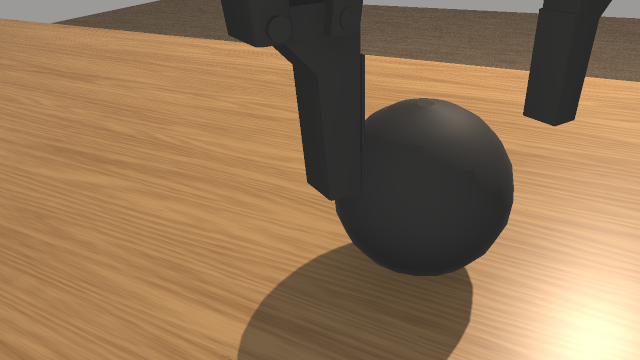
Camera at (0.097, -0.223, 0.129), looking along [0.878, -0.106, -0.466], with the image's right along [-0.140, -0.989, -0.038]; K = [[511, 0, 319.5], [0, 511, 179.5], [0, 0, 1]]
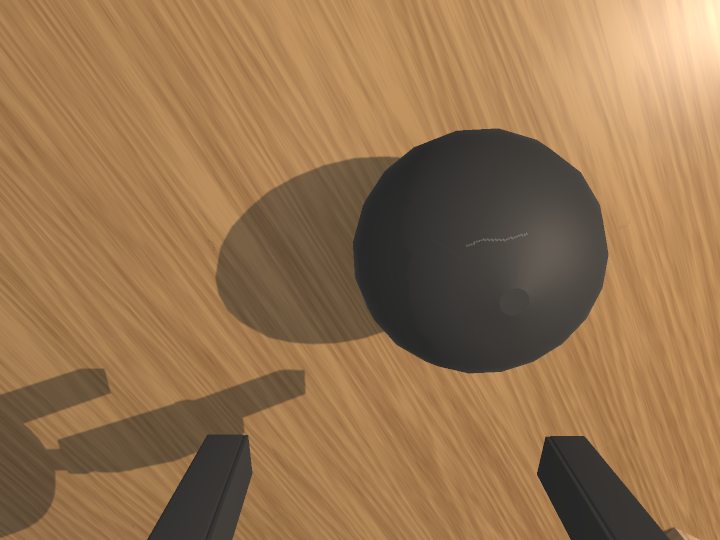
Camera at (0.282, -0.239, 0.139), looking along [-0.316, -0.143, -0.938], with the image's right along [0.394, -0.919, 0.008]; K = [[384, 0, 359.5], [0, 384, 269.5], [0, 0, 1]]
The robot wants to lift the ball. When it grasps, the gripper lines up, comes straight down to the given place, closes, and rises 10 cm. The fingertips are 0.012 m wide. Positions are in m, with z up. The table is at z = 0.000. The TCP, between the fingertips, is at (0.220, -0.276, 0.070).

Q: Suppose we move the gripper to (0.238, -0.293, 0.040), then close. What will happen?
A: It slips out as the fingers close.

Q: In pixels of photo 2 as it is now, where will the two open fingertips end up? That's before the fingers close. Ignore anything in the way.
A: (349, 347) and (575, 349)

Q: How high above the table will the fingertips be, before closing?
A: 0.040 m

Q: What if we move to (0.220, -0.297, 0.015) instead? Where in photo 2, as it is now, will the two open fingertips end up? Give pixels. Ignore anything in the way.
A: (342, 353) and (522, 355)
